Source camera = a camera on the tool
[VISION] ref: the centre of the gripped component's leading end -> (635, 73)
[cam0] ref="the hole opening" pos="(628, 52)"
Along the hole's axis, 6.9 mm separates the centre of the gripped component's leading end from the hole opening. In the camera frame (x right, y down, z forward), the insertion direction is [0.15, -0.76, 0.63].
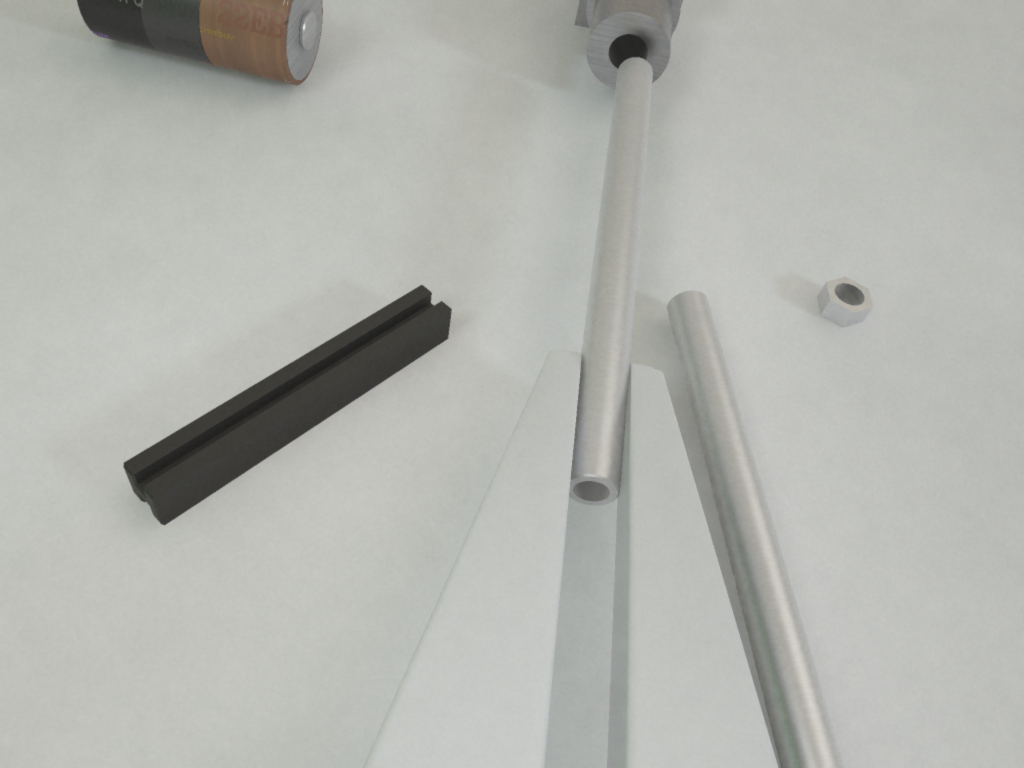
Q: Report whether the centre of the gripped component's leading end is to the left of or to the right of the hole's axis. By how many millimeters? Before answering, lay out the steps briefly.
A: Tip at (635, 73), hole at (628, 52)
Gap along the axis ≈ 6.9 mm
Pushed straight in, it lands at (636, 59)
Its miss has a component of 9.2 px to the right
Scale that way ≈ 4.05 px/mm
Offset = 9.2 / 4.05 = 2.3 mm
Final answer: 2.3 mm right
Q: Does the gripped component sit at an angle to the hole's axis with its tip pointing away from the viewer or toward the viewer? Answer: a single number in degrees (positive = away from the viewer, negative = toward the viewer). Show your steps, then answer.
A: If it were straight, the gripped component would be seen about 30° from end-on
It's seen about 30° from end-on
Its rear end leans 30 - 30 = 0°
Final answer: 0
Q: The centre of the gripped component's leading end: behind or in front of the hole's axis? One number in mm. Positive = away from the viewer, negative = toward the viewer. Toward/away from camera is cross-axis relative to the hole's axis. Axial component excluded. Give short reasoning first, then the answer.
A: Tip at (635, 73), hole at (628, 52)
Gap along the axis ≈ 6.9 mm
Pushed straight in, it lands at (636, 59)
Its miss has a component of 5.7 px away from the viewer
Scale that way ≈ 3.82 px/mm
Offset = 5.7 / 3.82 = 1.5 mm
Final answer: 1.5
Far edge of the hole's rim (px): (626, 71)
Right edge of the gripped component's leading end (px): (652, 75)
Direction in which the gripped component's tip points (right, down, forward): [0.15, -0.76, 0.63]
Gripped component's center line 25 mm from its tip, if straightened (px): (628, 132)
